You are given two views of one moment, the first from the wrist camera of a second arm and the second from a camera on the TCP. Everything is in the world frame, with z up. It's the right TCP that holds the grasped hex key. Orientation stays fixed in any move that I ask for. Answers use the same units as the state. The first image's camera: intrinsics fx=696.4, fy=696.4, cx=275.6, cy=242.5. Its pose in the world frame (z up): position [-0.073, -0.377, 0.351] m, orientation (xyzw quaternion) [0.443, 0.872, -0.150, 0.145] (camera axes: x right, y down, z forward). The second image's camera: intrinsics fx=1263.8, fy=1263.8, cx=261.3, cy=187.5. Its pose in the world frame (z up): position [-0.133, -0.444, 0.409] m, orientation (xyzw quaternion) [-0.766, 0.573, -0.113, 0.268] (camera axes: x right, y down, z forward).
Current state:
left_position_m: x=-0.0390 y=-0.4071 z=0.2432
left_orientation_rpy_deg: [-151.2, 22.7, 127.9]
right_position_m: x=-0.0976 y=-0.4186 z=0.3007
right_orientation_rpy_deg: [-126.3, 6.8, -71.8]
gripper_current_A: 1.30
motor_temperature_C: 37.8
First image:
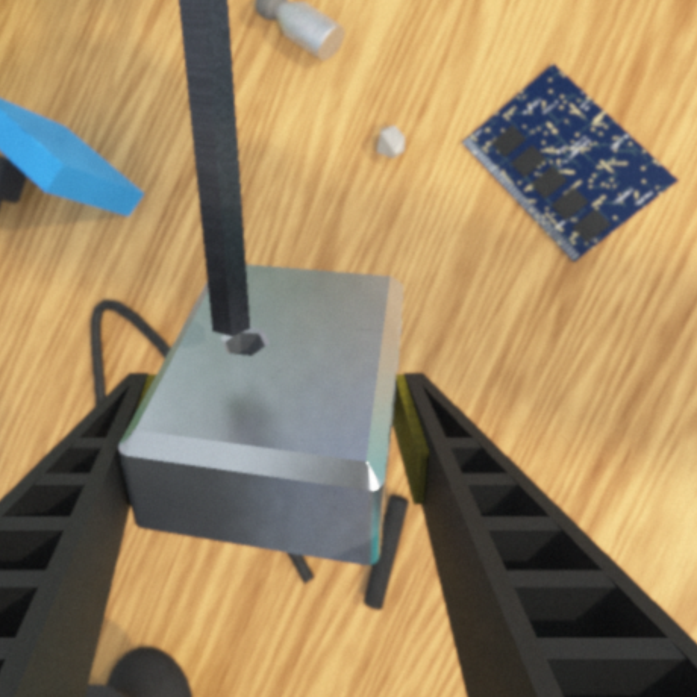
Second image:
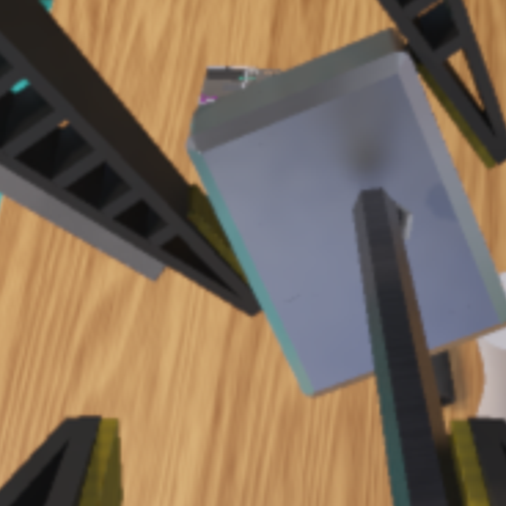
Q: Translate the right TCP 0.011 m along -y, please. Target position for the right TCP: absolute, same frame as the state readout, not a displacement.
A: x=-0.0976 y=-0.4296 z=0.3007
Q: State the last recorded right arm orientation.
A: [-126.3, 6.8, -71.8]
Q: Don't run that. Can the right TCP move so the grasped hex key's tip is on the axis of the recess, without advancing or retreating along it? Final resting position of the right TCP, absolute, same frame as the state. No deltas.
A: x=-0.1002 y=-0.4216 z=0.2958
